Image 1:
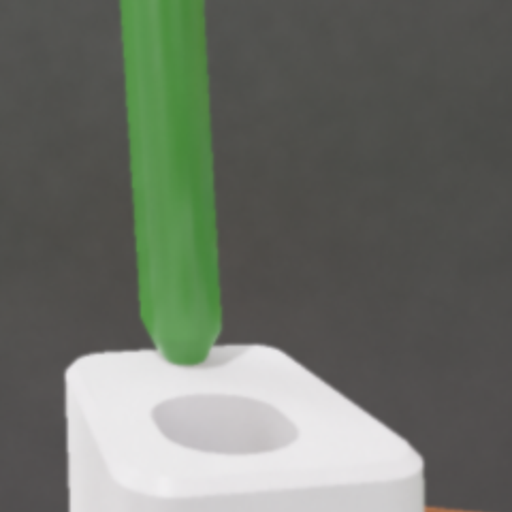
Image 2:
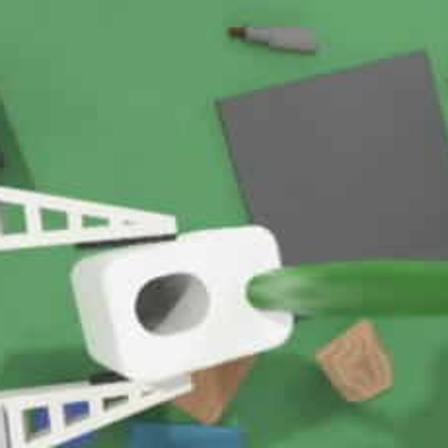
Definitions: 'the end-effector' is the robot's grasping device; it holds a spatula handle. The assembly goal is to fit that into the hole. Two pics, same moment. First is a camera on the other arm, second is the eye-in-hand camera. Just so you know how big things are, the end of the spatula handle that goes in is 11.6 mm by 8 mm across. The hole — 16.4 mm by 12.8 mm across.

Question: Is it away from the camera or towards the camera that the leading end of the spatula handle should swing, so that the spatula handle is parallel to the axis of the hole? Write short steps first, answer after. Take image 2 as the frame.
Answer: Leading end at [266, 289]
50 mm back along its center line: [346, 289]
If it were straight, that would be at [379, 298]
The difference has a component of 32.9 px towards the camera
At about 5.27 px/mm, that's 32.9 / 5.27 = 6.2 mm
Its back end leans asin(6.2 / 50) = 7° that way, so its leading end points away from the camera
Final answer: Towards
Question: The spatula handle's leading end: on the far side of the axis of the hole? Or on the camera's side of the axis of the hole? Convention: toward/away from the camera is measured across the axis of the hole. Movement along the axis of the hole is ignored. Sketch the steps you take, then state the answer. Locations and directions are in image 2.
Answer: Image 2: leading end at [266, 289], hole at [173, 304]
Image 1: leading end at [182, 354], hole at [222, 421]
Let g be the gap along the axis, d the offset away from image 2's camera, and s the offset downward in image 2
s ≈ -5.5 mm
In image 2 it looks 19.2 mm out along the axis: 0.29 g + 0.96 d + 0.05 s = 19.2
In image 1 it looks 7.4 mm out along the axis: 0.94 g + 0.33 d - 0.02 s = 7.4
Solving: g = 0.7 mm, d = 20.1 mm
Final answer: Far side
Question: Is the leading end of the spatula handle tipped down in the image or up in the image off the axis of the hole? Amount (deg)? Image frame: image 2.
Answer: Down, 1°
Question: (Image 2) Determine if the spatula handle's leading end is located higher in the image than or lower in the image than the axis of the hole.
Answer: Higher
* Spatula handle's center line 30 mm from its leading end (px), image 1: [167, 103]
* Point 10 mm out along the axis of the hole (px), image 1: [218, 315]
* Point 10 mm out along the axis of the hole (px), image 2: [187, 306]
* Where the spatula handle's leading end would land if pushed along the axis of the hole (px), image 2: [265, 288]
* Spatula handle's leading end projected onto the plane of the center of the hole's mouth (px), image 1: [182, 358]
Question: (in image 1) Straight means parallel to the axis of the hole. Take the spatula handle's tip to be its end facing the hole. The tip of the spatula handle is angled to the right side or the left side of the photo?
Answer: It is angled to the right side.
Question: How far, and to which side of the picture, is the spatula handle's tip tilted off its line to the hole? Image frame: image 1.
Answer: 2° to the right
